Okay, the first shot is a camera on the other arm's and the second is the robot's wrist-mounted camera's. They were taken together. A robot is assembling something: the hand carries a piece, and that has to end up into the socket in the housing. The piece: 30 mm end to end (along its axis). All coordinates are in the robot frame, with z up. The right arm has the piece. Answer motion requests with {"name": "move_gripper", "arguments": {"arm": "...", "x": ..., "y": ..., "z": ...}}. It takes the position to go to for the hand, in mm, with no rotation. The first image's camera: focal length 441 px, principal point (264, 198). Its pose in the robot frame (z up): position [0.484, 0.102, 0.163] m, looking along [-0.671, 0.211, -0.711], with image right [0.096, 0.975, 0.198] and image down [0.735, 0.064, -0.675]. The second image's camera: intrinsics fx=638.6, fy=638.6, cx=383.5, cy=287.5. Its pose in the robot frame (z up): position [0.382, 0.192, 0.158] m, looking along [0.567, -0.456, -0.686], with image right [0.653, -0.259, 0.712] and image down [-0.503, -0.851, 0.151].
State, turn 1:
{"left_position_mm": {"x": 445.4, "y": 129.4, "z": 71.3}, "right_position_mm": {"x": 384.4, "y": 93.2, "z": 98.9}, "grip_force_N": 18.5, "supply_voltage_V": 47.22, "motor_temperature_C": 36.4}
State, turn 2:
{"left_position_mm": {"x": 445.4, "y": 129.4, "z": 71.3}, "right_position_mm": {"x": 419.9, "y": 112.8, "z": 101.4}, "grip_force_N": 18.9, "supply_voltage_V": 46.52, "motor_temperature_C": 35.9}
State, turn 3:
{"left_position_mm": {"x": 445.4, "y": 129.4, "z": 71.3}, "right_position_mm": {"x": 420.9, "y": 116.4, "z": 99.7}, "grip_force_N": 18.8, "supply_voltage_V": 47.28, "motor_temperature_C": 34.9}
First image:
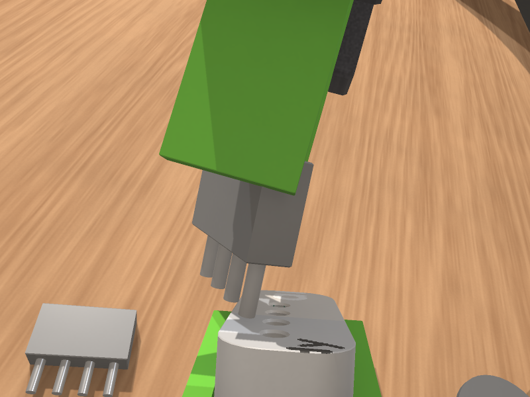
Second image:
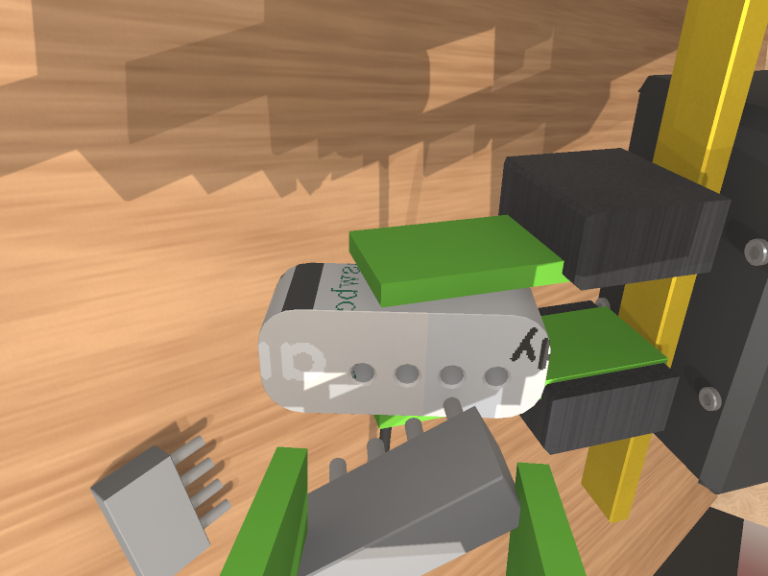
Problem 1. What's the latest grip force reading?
18.8 N
